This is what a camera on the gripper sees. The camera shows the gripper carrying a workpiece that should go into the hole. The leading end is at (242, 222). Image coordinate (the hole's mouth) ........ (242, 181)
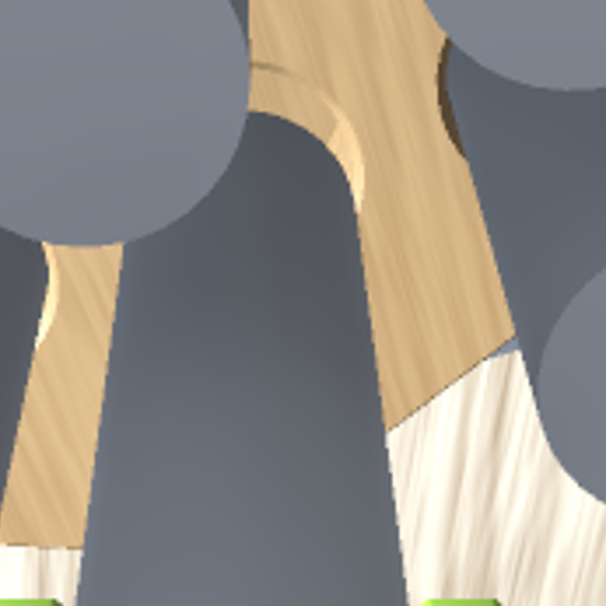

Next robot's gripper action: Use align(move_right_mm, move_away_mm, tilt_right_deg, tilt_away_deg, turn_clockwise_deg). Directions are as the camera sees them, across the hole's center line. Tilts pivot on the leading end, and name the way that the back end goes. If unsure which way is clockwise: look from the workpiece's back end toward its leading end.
align(0.0, -0.1, 0, 0, 0)

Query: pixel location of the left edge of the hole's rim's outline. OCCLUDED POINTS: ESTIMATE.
(130, 181)

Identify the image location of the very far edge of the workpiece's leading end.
(242, 328)

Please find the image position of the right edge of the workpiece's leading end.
(356, 222)

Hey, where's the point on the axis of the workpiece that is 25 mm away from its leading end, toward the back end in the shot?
(242, 316)

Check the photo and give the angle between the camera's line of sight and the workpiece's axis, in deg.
21°

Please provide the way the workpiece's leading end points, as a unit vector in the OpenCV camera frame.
[0.00, -0.53, 0.85]

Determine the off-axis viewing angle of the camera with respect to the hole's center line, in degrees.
20°

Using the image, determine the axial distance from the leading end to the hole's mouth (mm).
12 mm

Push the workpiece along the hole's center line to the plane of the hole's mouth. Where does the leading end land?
(242, 182)
